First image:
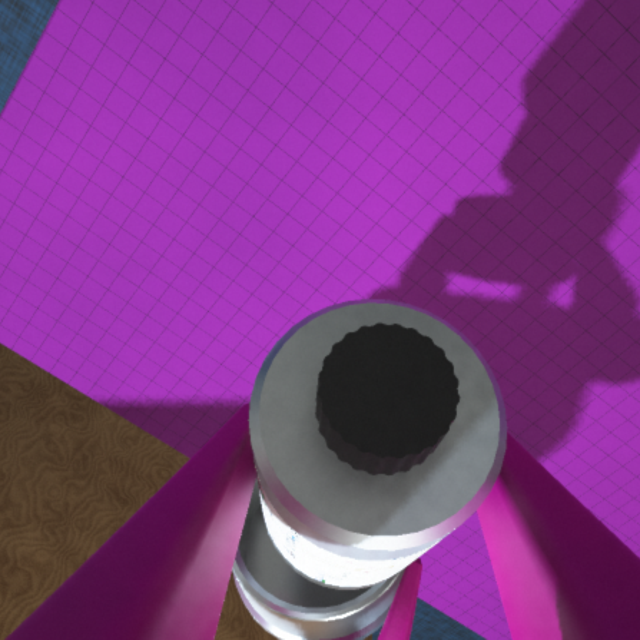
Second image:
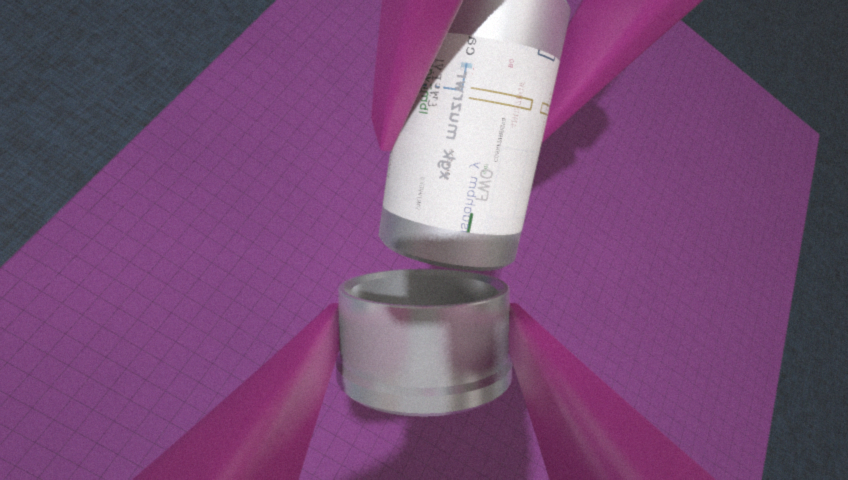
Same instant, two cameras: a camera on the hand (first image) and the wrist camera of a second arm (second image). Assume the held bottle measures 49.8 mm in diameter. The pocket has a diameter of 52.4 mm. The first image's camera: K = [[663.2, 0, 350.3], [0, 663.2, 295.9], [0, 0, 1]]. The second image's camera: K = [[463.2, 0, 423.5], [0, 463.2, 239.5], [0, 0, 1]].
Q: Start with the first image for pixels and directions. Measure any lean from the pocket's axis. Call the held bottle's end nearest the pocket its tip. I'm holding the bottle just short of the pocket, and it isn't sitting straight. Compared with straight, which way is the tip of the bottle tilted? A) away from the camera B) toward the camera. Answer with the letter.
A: A
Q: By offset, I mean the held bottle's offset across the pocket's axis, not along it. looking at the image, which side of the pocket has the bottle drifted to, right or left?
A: right
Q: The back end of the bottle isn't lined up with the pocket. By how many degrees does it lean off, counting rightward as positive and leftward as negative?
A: +4°
